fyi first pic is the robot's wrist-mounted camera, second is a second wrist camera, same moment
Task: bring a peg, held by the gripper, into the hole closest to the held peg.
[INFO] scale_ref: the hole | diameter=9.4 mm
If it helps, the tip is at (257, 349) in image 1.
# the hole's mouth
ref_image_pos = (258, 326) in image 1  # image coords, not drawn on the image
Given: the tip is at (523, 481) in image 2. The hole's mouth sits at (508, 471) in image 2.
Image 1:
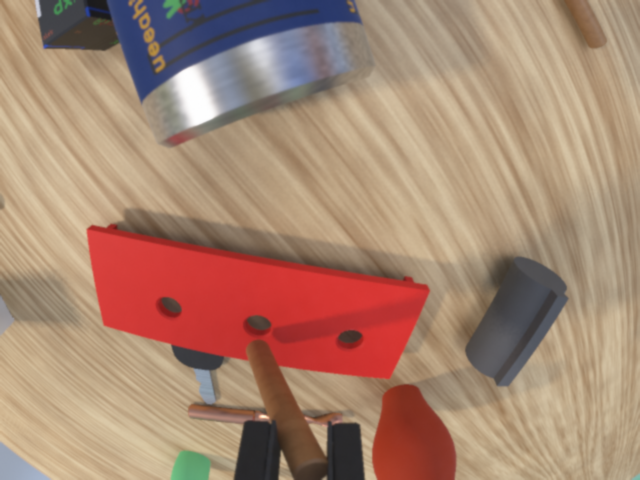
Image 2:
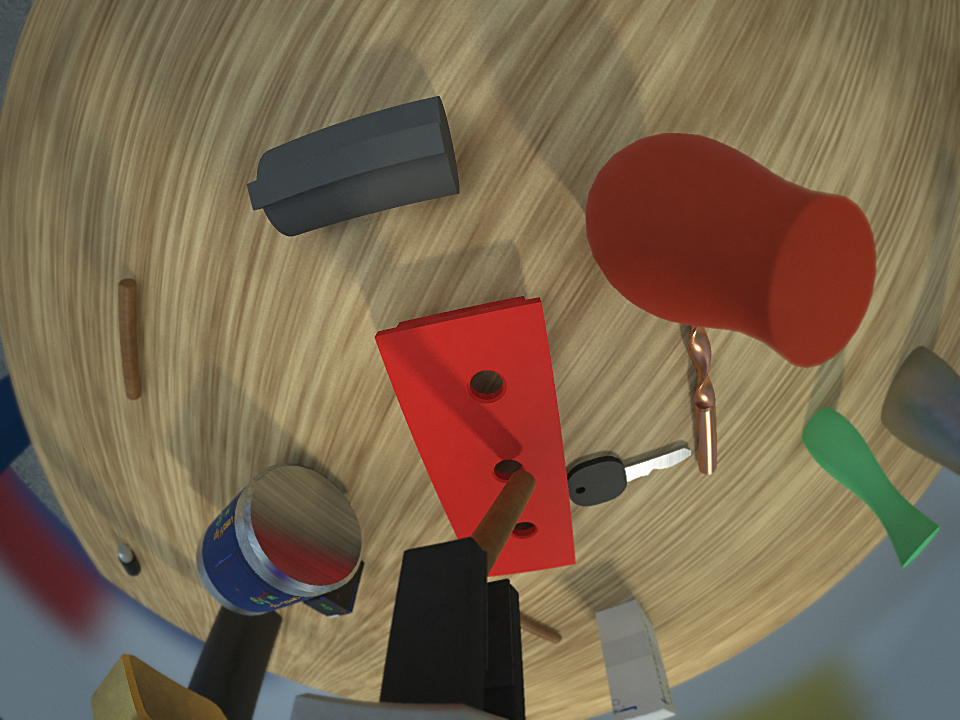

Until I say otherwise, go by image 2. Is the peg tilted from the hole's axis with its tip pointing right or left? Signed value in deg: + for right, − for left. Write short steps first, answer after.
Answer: Tip at (523, 481)
30 mm back along its center line: (487, 541)
If it were straight, that would be at (532, 564)
The difference has a component of 42.1 px left
At about 4.15 px/mm, that's 42.1 / 4.15 = 10.1 mm
Its back end leans asin(10.1 / 30) = 20° that way, so its tip points right
Answer: +20

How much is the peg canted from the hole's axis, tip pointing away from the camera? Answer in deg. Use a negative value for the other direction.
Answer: +16

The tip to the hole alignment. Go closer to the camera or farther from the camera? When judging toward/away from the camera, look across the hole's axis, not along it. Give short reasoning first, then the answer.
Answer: Image 2: tip at (523, 481), hole at (508, 471)
Image 1: tip at (257, 349), hole at (258, 326)
Let g be the gap along the axis, d the offset away from image 2's camera, and s the offset to the right in image 2
s ≈ 4.4 mm
In image 2 it looks 3.2 mm out along the axis: 0.7 g + 0.72 d - 0.02 s = 3.2
In image 1 it looks 1.5 mm across the axis (right is positive): -1.0 d - 0.02 s = 1.5
Solving: g = 6.3 mm, d = -1.6 mm
Answer: farther
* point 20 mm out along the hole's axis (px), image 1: (248, 369)
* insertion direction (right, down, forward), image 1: [0.00, -0.44, 0.90]
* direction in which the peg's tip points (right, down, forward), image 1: [-0.35, -0.17, 0.92]
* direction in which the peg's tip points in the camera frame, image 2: [0.37, -0.19, 0.91]
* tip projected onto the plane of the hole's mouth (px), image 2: (522, 466)
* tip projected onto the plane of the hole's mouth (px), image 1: (260, 336)
